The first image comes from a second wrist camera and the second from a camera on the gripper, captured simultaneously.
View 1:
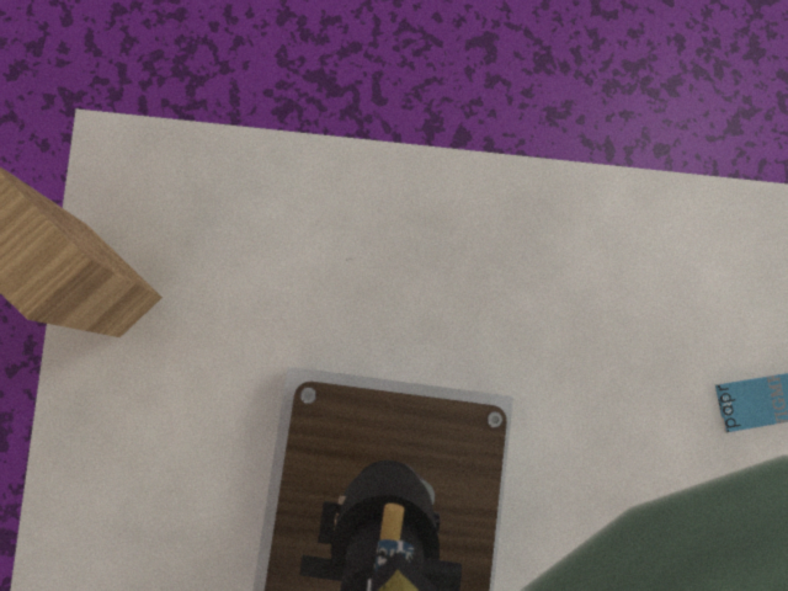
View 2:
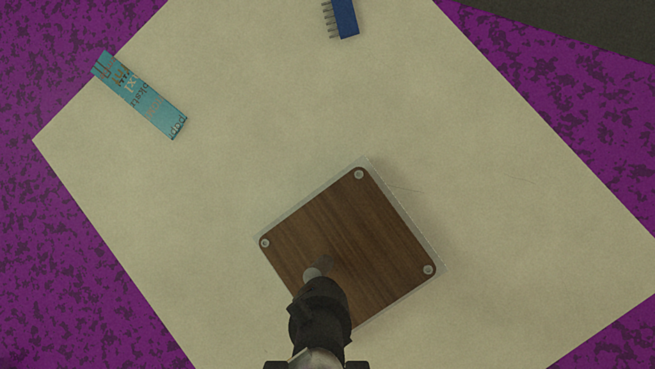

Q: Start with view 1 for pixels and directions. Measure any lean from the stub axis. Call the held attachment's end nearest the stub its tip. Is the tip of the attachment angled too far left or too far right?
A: Too far right
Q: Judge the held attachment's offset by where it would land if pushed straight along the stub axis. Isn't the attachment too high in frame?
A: Yes
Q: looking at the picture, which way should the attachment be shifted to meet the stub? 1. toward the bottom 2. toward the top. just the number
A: 1
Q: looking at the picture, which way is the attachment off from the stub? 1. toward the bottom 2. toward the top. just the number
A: 2
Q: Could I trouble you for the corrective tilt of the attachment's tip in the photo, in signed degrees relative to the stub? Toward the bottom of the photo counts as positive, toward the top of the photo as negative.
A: +7°
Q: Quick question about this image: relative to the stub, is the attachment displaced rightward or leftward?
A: It's displaced leftward.
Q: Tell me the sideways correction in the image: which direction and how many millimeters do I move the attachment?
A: Right, 10.5 mm
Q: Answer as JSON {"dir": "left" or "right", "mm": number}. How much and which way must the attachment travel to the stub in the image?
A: {"dir": "right", "mm": 10.5}
